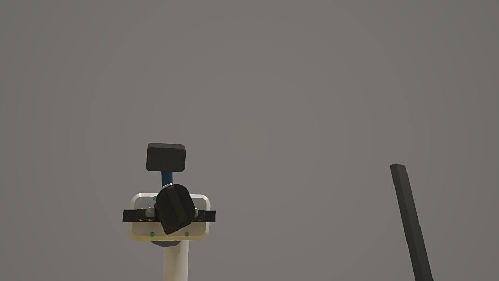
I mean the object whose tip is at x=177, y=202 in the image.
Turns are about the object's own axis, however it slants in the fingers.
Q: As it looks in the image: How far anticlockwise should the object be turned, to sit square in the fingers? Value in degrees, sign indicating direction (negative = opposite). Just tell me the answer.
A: -27
